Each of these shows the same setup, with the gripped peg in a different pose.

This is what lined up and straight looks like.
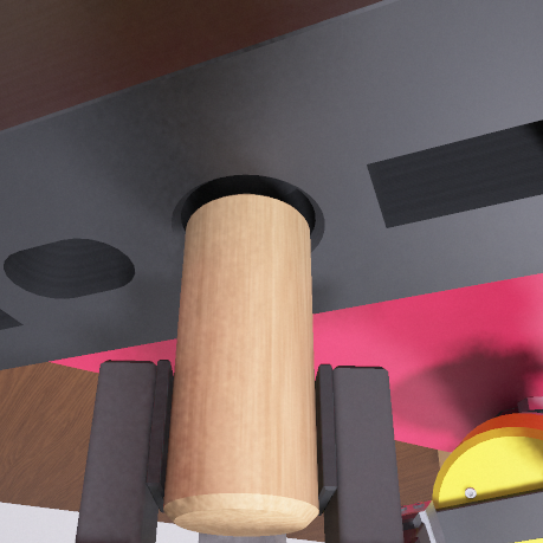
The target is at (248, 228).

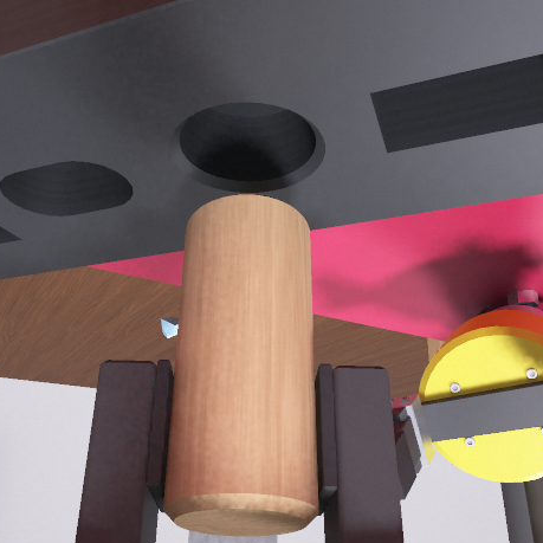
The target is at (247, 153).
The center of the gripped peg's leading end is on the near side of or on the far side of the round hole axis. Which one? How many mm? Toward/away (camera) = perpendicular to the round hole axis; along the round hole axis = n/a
Far side, 5.9 mm
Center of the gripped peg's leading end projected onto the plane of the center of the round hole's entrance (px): (248, 167)
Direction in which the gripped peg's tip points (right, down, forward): [0.02, -0.89, 0.45]

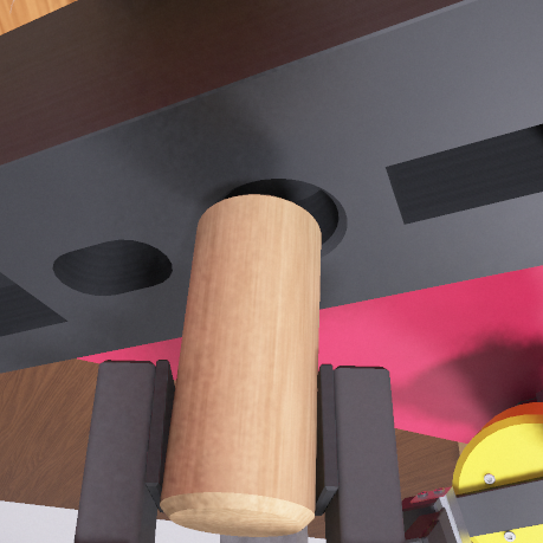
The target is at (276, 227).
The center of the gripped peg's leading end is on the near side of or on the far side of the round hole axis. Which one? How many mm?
Near side, 10.3 mm
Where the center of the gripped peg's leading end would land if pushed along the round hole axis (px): (259, 199)
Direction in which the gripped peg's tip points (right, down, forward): [0.07, -0.89, 0.45]

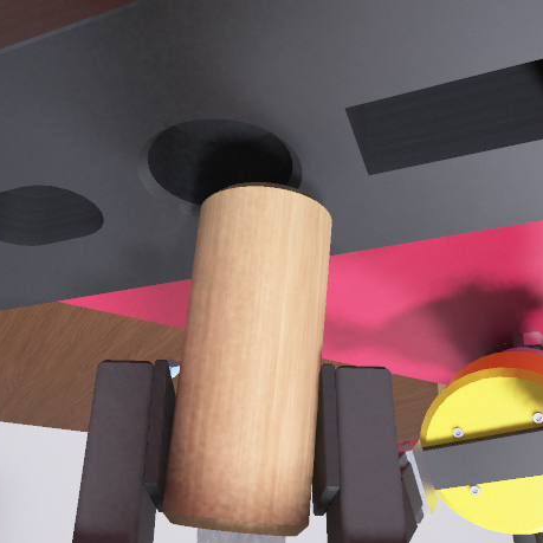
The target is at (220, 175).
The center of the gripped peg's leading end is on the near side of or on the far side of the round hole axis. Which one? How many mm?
Far side, 3.2 mm
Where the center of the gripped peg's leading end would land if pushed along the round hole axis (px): (267, 186)
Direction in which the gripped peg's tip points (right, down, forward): [0.10, -0.97, 0.23]

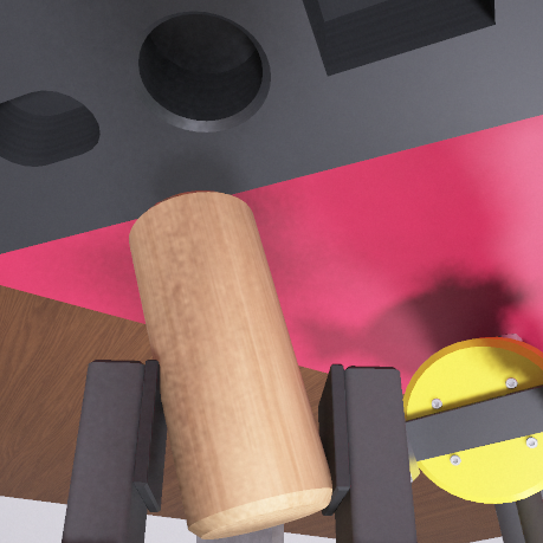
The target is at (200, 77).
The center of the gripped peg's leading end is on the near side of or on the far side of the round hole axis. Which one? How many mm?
Far side, 4.0 mm
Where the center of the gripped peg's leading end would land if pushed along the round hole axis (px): (200, 91)
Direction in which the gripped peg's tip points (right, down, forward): [-0.24, -0.90, 0.36]

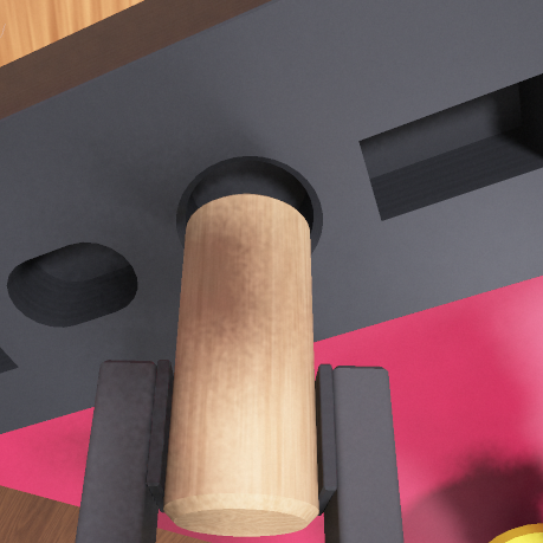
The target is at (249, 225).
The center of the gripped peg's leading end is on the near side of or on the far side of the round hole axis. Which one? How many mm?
Near side, 2.6 mm
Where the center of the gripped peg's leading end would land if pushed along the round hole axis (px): (247, 215)
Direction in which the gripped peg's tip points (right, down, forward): [0.02, -0.89, 0.45]

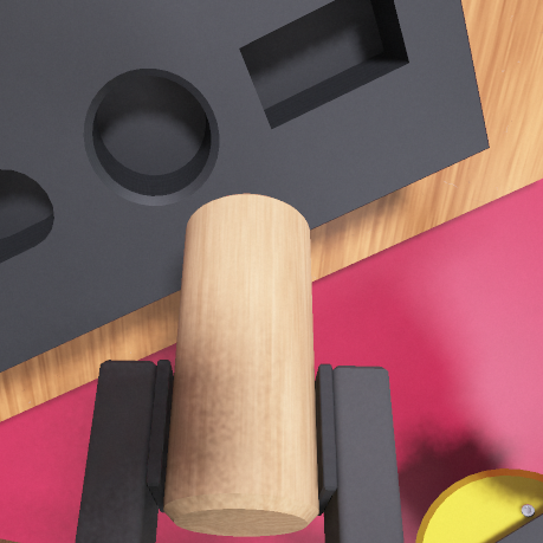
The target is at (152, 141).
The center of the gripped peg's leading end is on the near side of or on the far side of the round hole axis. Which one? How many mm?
Far side, 14.0 mm
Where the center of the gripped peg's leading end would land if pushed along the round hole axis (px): (231, 180)
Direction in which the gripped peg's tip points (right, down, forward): [0.02, -0.89, 0.45]

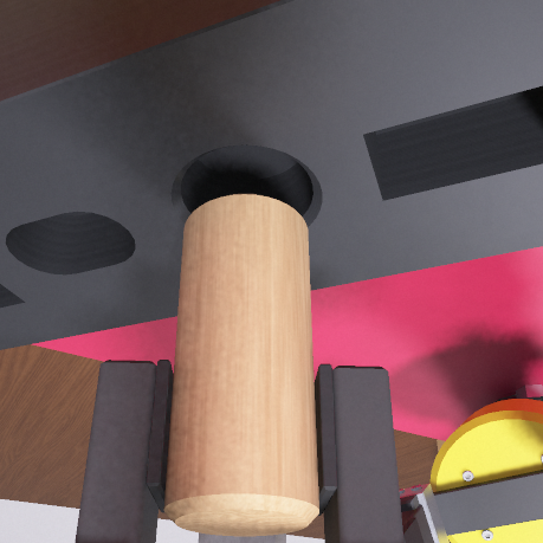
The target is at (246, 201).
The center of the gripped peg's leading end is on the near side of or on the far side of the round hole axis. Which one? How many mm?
Far side, 0.9 mm
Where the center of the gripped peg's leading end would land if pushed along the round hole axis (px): (246, 204)
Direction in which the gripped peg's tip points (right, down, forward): [0.01, -0.89, 0.45]
